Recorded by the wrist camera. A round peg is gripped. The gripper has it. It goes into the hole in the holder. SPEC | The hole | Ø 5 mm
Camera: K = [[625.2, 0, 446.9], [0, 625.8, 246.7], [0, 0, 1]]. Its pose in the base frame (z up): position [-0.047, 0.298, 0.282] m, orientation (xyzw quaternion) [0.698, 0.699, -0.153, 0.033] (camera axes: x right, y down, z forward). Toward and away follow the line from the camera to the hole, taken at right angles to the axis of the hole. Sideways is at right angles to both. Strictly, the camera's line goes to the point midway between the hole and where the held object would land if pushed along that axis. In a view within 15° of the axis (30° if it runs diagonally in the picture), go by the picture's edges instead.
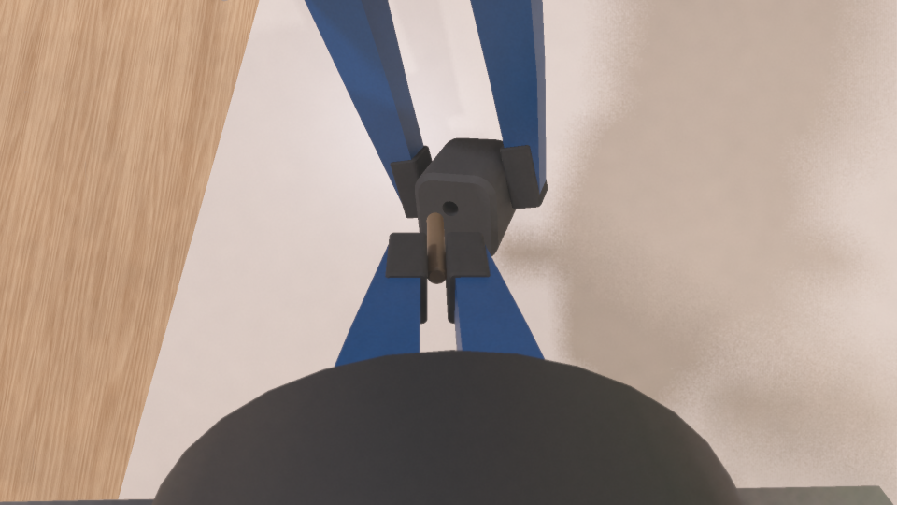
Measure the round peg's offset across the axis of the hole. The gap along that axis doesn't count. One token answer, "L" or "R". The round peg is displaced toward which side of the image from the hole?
L
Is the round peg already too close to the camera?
Yes
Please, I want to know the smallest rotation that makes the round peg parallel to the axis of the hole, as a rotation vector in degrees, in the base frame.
[15, 1, -13]
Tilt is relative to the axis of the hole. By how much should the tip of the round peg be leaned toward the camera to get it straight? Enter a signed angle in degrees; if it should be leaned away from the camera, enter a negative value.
13°
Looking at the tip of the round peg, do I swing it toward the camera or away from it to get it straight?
Toward
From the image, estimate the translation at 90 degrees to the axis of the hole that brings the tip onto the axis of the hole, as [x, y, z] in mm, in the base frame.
[2.3, 0.2, -1.9]
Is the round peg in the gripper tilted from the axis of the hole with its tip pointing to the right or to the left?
left
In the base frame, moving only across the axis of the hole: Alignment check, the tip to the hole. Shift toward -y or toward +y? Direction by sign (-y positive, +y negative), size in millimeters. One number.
-0.2
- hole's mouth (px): (450, 208)
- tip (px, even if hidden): (435, 219)
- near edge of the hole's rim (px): (454, 202)
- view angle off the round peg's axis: 27 degrees
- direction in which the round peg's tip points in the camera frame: [-0.03, -0.49, 0.87]
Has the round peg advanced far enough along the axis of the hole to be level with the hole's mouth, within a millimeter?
no
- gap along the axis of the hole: 12.2 mm
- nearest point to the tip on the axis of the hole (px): (437, 228)
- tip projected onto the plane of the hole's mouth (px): (448, 199)
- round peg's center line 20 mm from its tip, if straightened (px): (410, 257)
